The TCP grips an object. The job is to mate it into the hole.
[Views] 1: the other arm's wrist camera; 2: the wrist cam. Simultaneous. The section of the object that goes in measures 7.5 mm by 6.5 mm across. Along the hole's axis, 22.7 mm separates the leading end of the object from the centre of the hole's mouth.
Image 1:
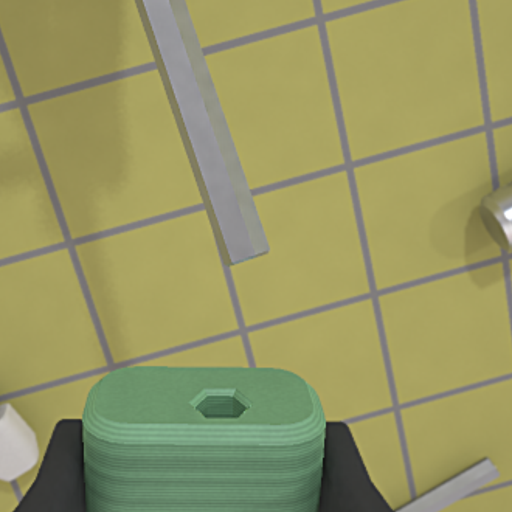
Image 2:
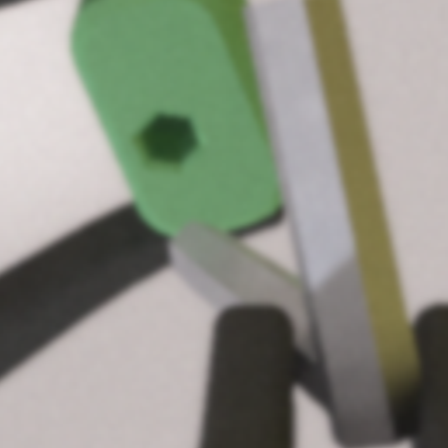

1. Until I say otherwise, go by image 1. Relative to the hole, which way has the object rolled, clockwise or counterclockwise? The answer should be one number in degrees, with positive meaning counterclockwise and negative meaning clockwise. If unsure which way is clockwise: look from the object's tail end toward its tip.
-11
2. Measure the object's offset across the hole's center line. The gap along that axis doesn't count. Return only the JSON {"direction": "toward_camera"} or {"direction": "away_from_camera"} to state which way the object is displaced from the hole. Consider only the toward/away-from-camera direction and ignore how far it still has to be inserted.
{"direction": "away_from_camera"}
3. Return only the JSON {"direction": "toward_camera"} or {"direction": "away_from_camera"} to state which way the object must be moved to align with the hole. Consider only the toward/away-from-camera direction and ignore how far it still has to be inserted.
{"direction": "toward_camera"}
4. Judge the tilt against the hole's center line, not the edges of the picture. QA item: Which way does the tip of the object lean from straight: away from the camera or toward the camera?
The tip leans 19° toward the camera.
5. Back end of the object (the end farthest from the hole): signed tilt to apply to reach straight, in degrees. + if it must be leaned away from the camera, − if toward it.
-19°
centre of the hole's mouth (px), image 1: (221,402)
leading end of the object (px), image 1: (248,260)
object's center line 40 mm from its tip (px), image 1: (164,15)
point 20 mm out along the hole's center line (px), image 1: (224,284)
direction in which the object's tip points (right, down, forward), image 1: [0.32, 0.95, -0.04]
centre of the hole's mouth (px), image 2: (169,141)
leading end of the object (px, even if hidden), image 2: (197,250)
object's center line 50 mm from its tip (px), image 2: (284,315)
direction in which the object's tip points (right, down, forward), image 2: [-0.23, 0.13, 0.96]
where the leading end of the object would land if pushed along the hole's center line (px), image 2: (203,156)
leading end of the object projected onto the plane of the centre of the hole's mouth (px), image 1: (242,391)
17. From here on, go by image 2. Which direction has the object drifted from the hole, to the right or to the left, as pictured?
It has drifted to the right.
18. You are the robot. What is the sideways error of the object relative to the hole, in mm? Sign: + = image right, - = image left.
+4.7 mm
